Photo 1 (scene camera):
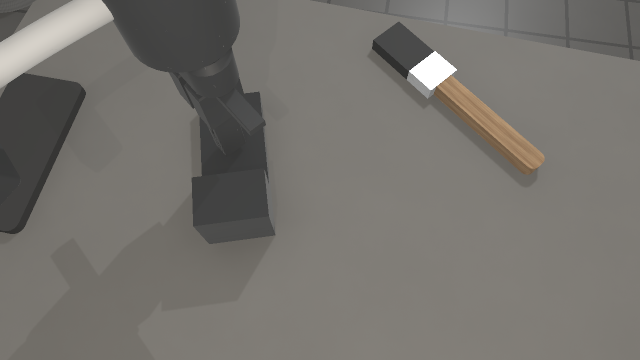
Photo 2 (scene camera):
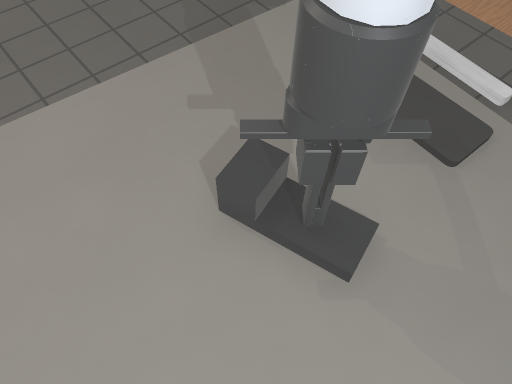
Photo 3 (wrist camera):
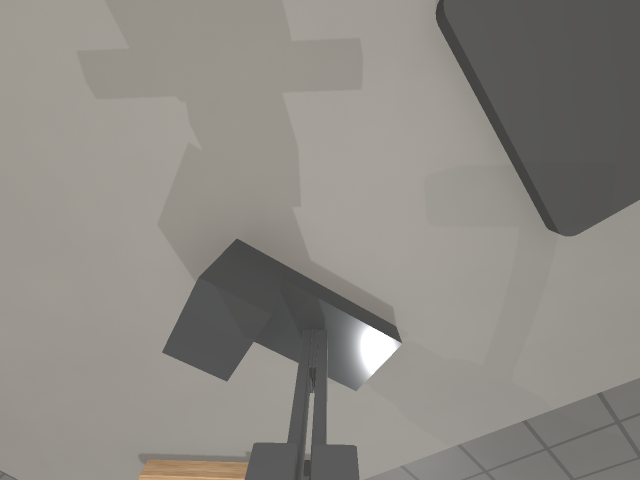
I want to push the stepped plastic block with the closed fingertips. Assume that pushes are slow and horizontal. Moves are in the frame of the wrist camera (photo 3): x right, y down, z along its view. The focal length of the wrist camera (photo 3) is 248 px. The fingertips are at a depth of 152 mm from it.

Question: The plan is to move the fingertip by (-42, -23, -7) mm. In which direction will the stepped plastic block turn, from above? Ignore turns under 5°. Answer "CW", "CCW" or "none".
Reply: none

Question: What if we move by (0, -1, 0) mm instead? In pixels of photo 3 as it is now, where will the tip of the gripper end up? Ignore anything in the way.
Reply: (315, 339)

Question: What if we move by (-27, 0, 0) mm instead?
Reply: (271, 341)
